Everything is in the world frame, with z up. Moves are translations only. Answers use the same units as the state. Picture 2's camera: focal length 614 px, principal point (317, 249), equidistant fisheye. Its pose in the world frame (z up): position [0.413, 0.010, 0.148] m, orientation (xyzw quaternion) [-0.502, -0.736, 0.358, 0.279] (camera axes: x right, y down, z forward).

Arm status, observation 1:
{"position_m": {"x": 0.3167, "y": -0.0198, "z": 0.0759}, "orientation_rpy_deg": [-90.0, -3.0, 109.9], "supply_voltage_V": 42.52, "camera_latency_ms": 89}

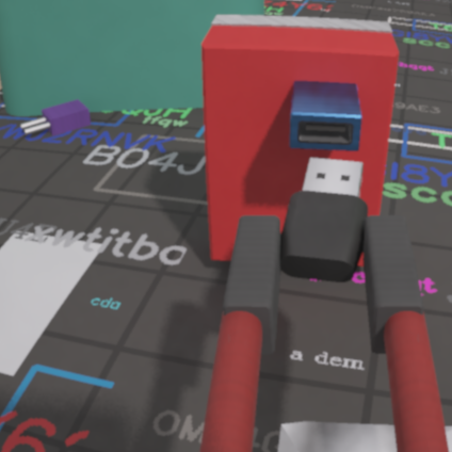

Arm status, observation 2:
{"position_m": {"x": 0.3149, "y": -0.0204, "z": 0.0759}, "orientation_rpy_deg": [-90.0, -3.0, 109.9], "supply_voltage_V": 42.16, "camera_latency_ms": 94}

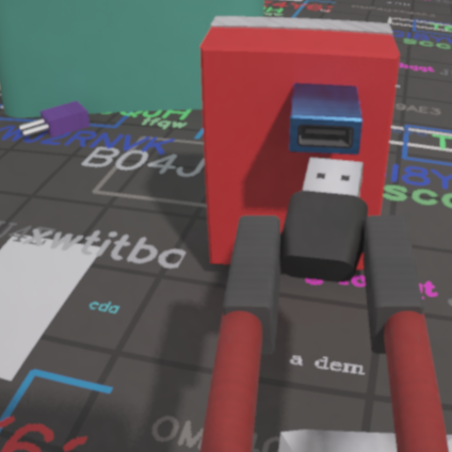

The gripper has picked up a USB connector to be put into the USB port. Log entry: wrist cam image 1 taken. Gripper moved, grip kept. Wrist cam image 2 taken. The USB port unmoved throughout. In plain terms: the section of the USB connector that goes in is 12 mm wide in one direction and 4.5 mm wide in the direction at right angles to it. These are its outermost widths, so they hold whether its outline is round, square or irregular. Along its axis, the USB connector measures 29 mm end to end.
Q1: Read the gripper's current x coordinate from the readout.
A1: 0.3149
